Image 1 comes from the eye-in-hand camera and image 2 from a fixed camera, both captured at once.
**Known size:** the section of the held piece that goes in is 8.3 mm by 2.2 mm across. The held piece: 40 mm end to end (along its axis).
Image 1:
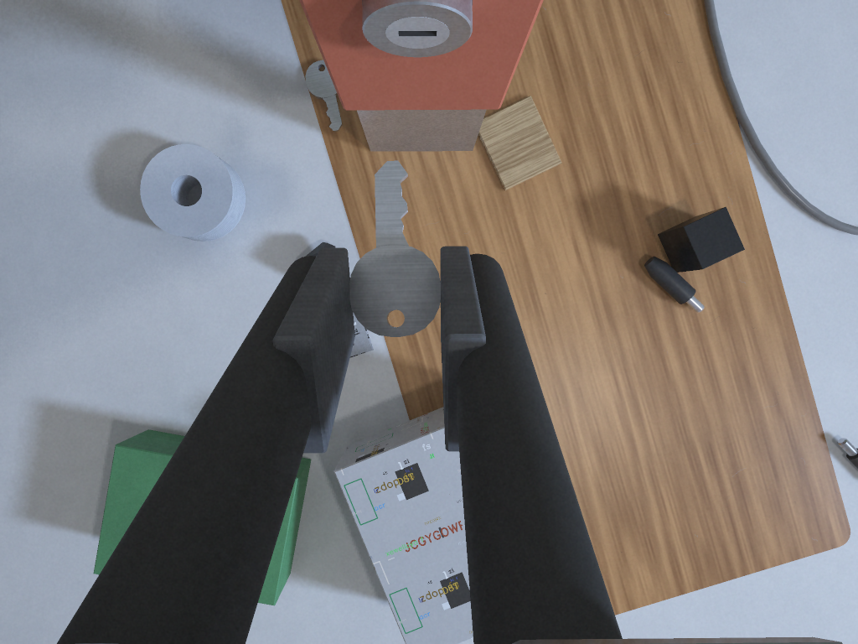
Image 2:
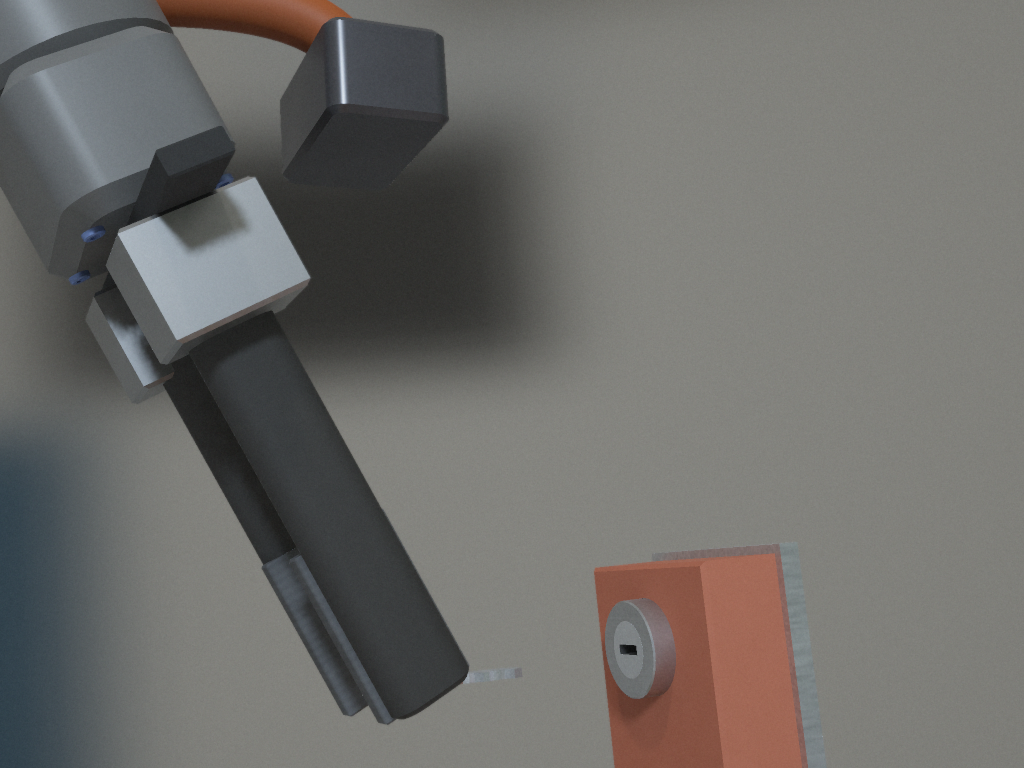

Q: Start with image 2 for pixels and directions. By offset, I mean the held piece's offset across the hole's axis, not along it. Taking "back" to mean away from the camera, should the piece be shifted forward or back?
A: forward
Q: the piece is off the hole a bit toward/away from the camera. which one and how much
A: away, 6.1 mm
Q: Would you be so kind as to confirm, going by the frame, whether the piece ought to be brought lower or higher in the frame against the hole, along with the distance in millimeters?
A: Higher, 1.6 mm
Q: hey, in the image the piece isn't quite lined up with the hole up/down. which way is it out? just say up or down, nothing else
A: down
